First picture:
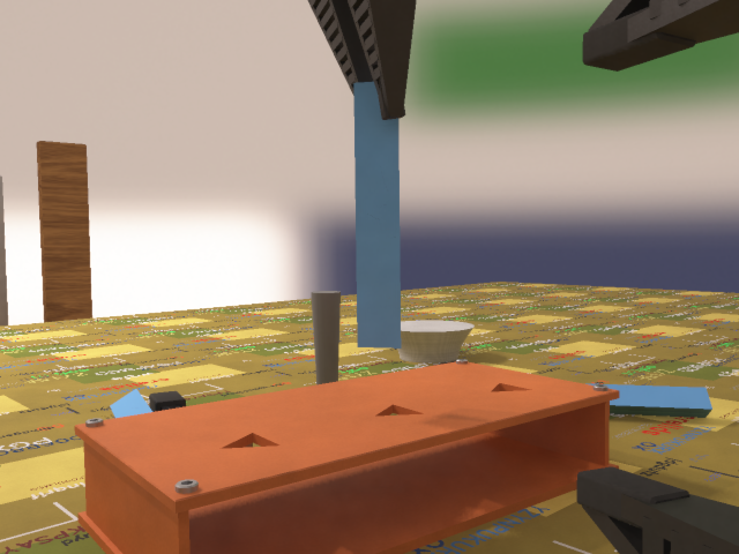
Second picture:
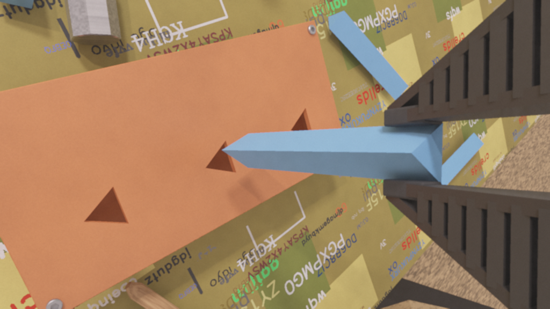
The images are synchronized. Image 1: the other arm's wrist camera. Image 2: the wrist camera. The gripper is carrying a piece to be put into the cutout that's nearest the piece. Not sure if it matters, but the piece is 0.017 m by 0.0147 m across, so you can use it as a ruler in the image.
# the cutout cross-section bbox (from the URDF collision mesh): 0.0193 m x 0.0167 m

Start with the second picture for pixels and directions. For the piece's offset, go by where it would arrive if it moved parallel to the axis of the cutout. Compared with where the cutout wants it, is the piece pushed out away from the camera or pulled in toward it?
Pulled in
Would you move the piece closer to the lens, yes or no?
No
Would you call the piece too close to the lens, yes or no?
Yes
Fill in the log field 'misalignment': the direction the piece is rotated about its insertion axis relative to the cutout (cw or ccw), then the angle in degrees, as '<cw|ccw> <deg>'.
cw 22
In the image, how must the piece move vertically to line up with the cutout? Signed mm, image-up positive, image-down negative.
-5.4 mm
